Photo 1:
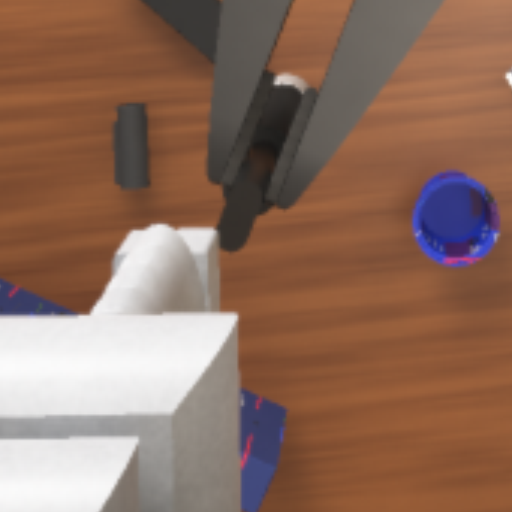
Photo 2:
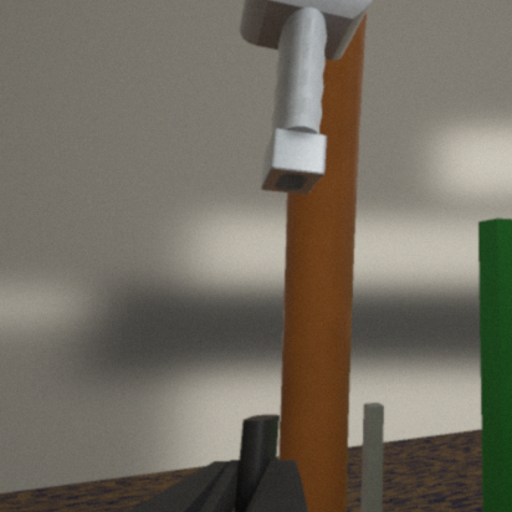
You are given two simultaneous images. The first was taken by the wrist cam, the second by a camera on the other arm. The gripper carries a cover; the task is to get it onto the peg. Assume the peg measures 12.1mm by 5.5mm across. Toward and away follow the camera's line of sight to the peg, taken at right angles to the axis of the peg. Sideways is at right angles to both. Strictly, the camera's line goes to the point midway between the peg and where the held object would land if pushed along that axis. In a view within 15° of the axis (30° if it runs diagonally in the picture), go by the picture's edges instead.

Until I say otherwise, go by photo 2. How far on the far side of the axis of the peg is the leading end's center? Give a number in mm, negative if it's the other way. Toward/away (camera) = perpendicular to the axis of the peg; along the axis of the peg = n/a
-4.8
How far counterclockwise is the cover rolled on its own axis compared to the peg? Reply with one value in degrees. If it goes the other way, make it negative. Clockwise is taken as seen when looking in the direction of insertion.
22.0
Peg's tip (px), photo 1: (238, 216)
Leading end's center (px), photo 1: (175, 299)
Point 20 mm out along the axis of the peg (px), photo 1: (220, 259)
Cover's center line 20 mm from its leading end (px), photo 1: (142, 367)
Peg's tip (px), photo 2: (261, 417)
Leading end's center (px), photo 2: (291, 182)
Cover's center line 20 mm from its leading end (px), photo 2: (297, 101)
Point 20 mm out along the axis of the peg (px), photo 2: (270, 315)
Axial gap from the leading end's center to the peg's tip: 48.6 mm
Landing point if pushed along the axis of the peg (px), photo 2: (272, 419)
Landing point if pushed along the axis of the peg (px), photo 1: (229, 185)
